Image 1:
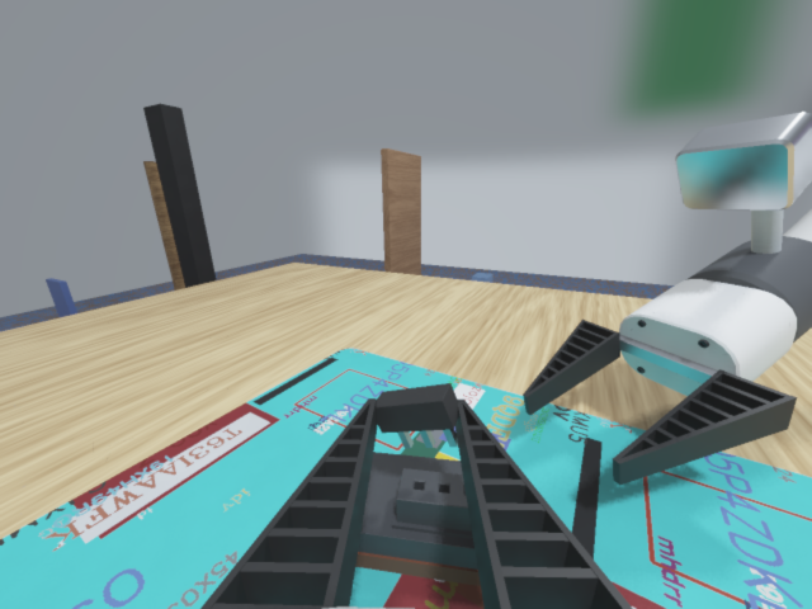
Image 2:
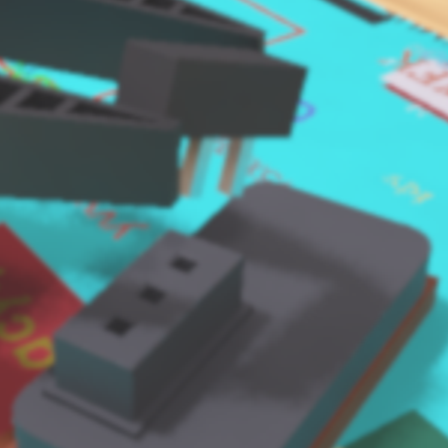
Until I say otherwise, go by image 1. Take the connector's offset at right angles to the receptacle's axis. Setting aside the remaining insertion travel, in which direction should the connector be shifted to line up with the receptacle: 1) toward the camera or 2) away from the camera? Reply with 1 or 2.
1

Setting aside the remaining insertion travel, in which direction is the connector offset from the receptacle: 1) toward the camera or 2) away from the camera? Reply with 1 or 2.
2

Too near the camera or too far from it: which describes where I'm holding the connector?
Too far from it.

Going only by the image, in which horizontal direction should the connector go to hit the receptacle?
Rightward

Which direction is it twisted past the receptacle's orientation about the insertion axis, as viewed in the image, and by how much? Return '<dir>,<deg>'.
clockwise,15

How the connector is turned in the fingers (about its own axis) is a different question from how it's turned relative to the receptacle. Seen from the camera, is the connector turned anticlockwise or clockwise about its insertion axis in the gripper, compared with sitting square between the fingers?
Clockwise

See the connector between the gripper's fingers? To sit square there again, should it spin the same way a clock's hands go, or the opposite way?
It should spin the opposite way to a clock's hands, by 23°.

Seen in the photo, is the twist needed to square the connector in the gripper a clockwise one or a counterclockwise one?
It's a counterclockwise twist.

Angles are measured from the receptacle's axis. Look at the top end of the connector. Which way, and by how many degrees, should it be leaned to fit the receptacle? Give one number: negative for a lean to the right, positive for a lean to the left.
-21°
